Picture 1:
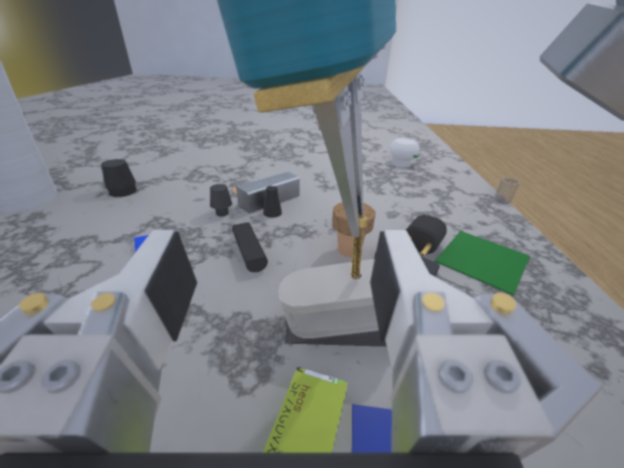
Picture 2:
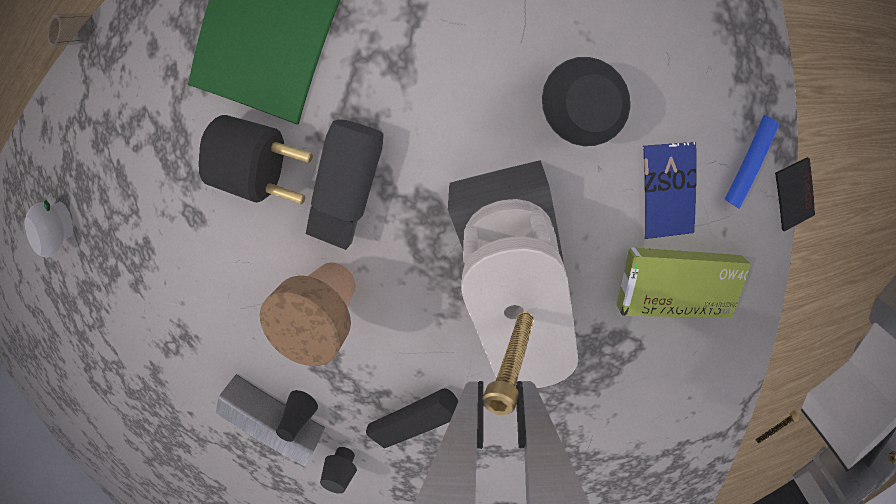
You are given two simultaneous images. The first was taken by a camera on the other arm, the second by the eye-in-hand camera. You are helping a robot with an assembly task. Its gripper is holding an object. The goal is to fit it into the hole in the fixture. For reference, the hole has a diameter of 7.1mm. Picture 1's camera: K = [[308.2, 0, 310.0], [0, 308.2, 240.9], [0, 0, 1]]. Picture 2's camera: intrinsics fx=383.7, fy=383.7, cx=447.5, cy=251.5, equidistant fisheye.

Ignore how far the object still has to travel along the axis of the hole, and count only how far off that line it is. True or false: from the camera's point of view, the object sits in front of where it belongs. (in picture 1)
True
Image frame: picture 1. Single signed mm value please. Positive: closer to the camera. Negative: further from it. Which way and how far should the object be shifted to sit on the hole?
-3.9
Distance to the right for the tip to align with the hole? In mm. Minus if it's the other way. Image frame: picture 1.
0.8
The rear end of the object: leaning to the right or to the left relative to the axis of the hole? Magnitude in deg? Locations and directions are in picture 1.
Right, 11.5 degrees
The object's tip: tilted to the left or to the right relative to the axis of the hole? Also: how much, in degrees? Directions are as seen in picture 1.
Left, 11.5 degrees
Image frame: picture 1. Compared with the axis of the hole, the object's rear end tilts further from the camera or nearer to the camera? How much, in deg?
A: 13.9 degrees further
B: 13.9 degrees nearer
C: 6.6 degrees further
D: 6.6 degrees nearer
A
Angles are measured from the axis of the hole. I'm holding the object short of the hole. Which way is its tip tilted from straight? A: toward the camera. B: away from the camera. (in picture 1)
A
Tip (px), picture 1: [355, 276]
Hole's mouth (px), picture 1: [356, 275]
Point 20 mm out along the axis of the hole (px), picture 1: [352, 251]
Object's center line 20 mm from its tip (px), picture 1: [357, 247]
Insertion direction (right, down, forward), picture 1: [0.19, 0.81, 0.55]
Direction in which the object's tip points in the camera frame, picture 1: [-0.02, 0.93, 0.35]
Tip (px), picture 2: [526, 318]
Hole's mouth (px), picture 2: [514, 312]
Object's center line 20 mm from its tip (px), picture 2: [513, 358]
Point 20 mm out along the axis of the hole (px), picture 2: [517, 358]
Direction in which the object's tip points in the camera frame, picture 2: [0.34, -0.47, 0.81]
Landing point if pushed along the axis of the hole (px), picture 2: [525, 311]
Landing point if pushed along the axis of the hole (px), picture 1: [355, 280]
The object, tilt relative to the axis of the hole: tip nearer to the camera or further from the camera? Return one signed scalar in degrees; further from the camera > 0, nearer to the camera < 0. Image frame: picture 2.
10.3
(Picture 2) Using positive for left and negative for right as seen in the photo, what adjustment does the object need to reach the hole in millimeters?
+3.9 mm
